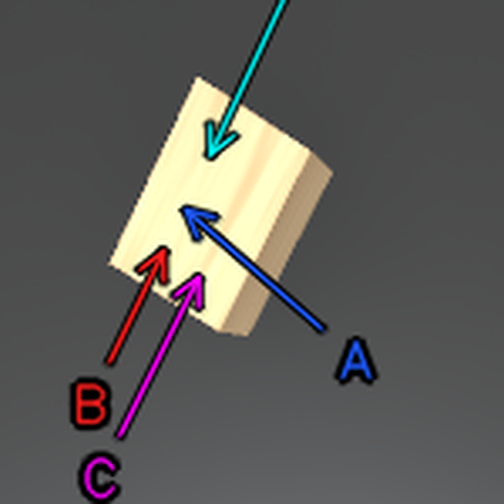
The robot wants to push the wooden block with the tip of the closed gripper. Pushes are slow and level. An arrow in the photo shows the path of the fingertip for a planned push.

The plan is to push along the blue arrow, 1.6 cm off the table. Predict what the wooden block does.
It slides, and turns clockwise by about 50° (seen from above).
